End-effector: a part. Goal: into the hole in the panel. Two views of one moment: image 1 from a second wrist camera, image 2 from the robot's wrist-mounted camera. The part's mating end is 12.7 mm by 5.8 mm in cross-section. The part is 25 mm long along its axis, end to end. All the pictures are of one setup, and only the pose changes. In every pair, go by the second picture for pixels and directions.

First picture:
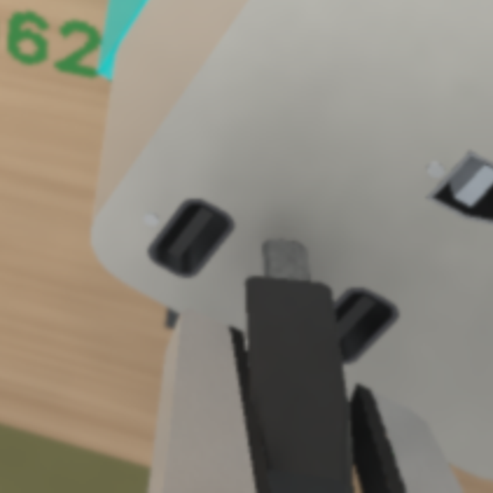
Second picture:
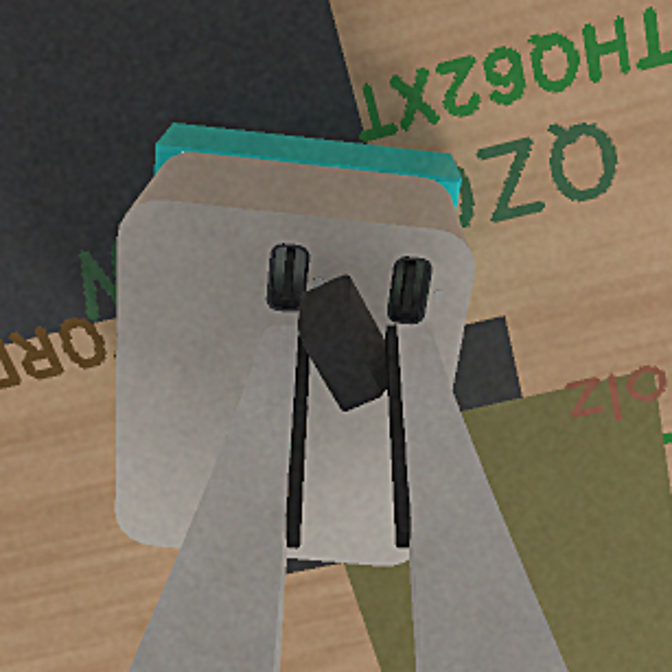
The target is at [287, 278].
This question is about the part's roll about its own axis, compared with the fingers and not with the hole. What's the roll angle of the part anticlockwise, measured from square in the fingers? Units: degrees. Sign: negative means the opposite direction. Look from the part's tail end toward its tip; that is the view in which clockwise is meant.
27

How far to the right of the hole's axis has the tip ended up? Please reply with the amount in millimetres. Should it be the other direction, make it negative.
11.6

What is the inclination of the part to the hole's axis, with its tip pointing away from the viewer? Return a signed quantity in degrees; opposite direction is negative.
0

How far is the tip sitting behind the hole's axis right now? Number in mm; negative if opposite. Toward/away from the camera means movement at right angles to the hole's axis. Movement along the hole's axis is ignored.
4.2
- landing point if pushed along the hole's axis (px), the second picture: [345, 302]

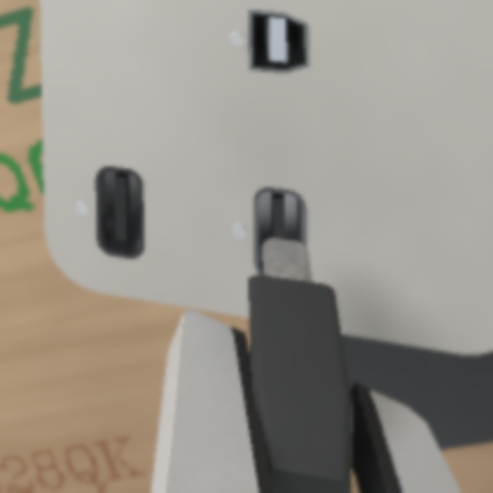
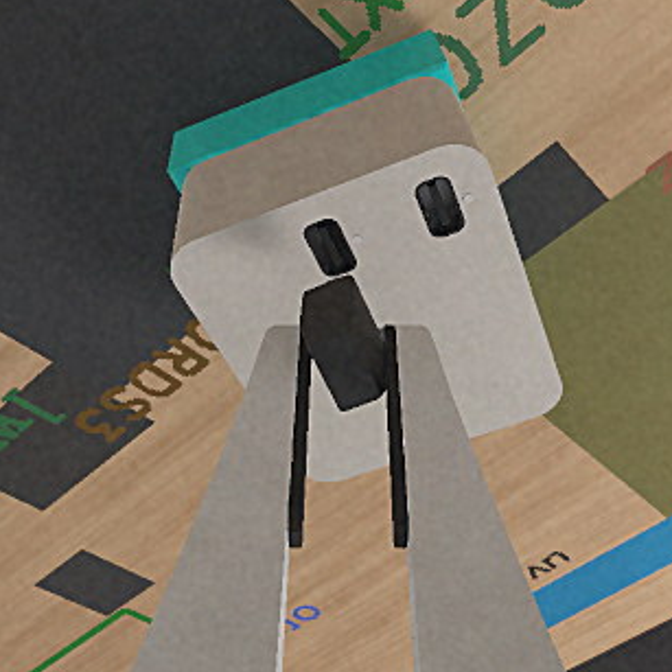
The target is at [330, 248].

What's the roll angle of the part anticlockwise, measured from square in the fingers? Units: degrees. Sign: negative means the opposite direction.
23

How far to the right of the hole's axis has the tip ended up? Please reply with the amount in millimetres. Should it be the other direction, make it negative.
1.6

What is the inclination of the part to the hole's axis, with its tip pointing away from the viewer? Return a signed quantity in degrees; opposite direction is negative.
13

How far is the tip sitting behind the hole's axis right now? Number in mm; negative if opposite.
4.6
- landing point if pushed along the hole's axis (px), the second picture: [340, 265]

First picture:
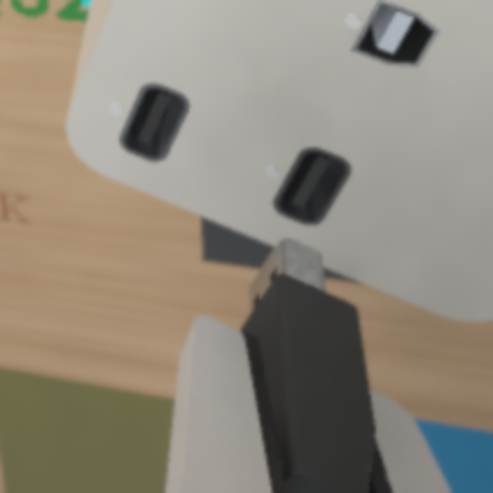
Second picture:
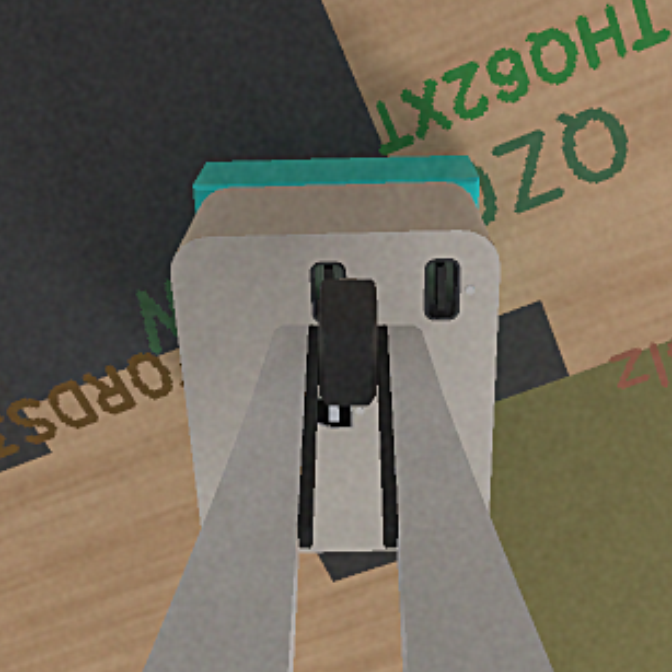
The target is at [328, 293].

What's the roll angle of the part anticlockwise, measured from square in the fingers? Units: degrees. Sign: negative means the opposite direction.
0

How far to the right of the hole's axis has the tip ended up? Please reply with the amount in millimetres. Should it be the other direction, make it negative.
4.0

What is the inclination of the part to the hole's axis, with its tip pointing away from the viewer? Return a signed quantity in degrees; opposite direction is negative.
2

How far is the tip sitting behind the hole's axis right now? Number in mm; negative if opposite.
-2.8
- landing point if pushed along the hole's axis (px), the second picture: [348, 281]
